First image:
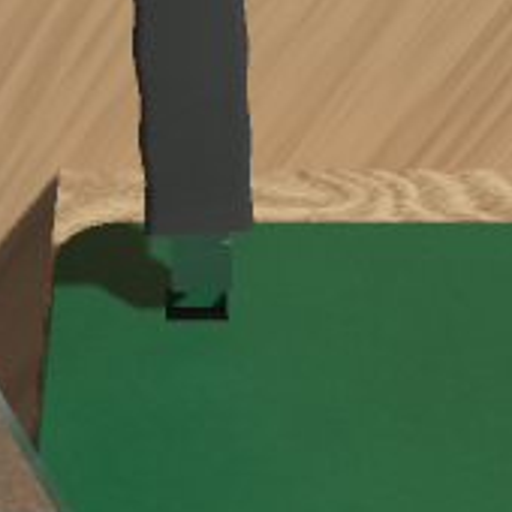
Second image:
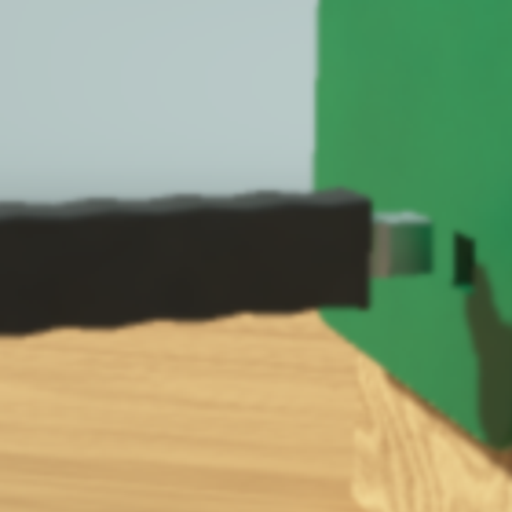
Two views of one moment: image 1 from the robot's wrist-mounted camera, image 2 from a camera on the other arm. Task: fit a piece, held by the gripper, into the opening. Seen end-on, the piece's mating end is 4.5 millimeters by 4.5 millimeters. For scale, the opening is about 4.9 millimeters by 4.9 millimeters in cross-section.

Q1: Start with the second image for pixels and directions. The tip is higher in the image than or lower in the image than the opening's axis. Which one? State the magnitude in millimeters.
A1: higher, 1.9 mm
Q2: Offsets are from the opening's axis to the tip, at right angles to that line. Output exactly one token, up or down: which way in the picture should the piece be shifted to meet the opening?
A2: down
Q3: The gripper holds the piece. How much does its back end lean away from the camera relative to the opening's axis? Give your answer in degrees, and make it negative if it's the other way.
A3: -3
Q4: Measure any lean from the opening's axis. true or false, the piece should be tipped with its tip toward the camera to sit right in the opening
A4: true
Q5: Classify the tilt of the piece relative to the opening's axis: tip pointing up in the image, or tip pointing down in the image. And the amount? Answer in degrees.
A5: up, 1°
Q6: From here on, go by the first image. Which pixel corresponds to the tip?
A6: [202, 277]
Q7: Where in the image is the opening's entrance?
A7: [196, 305]
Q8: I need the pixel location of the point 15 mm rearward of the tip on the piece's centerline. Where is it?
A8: [193, 98]
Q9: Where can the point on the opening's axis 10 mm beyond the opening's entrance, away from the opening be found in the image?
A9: [198, 192]
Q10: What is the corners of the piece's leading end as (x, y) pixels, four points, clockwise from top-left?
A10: [172, 264], [230, 261], [232, 290], [173, 293]
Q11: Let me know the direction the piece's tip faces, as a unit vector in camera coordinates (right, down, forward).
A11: [0.06, 0.84, 0.54]
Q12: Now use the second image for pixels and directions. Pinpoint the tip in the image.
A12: [423, 242]
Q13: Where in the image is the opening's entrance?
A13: [463, 263]
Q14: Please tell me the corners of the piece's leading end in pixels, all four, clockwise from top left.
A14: [413, 212], [434, 220], [433, 274], [412, 264]
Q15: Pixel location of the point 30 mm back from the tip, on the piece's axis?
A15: [65, 264]
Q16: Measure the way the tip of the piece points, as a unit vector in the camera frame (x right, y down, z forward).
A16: [0.90, 0.02, 0.44]
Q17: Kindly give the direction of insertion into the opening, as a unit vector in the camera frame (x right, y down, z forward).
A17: [0.92, 0.02, 0.39]
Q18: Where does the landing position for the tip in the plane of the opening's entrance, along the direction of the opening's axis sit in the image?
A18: [462, 240]
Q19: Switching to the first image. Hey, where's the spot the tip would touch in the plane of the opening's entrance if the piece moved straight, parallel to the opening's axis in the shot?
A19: [201, 317]
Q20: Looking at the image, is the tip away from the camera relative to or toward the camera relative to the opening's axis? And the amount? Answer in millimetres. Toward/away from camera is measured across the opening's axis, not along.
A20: toward, 1.9 mm
